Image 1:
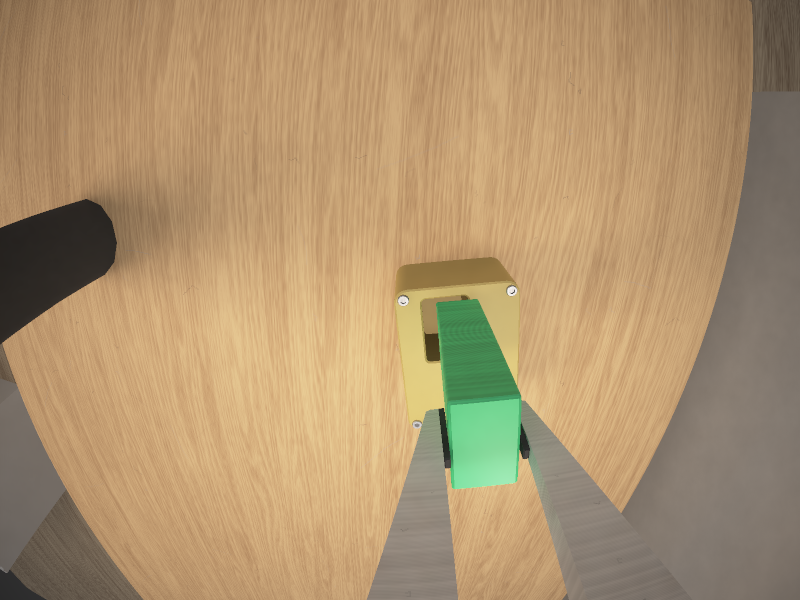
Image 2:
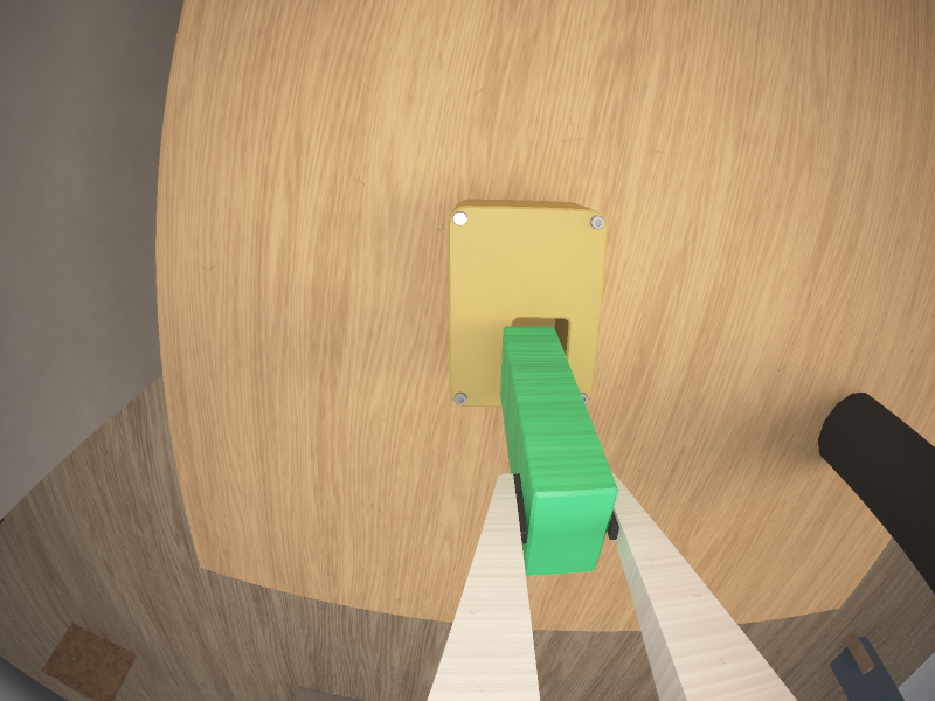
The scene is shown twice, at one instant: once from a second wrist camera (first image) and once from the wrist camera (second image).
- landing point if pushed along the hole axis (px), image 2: [525, 359]
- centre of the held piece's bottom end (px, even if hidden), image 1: [459, 331]
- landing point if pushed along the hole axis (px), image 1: [458, 329]
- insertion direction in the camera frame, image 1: [0.00, -0.37, 0.93]
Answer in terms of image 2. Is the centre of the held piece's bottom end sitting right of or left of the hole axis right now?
left
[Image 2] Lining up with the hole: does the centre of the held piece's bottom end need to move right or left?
right
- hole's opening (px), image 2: [539, 358]
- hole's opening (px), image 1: [446, 330]
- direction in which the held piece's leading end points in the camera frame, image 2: [-0.02, -0.46, 0.89]
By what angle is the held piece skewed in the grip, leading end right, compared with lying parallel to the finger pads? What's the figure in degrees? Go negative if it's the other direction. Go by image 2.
-2
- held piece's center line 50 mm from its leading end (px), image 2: [541, 424]
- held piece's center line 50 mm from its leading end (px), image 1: [468, 371]
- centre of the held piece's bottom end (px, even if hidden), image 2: [526, 362]
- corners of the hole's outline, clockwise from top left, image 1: [421, 300], [468, 295], [470, 358], [426, 362]
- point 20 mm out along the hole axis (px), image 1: [450, 347]
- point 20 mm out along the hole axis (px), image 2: [545, 376]
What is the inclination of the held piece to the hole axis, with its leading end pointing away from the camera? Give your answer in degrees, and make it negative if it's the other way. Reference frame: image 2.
-6
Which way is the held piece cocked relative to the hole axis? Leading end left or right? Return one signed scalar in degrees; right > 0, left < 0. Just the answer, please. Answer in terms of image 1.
1
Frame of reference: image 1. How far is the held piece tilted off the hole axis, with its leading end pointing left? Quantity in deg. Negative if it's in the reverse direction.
-1
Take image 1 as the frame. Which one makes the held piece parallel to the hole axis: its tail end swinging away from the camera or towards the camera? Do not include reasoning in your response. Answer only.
away
